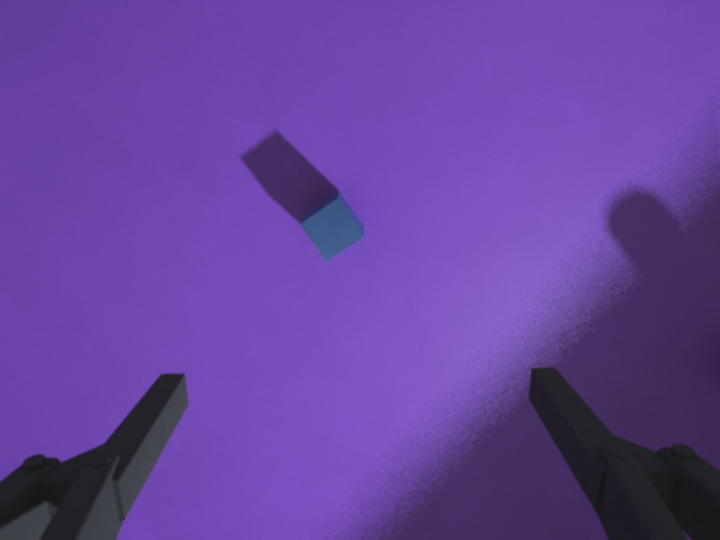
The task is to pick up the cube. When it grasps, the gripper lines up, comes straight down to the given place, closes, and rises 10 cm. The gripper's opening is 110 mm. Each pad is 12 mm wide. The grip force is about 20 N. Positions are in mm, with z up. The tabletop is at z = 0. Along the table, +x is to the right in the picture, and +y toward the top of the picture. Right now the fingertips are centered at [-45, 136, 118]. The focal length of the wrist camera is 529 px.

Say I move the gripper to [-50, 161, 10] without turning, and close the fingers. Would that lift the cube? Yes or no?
Yes

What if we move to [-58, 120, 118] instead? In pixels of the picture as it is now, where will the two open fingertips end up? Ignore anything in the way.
[150, 433] and [484, 427]

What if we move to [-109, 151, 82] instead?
[40, 305] and [333, 300]
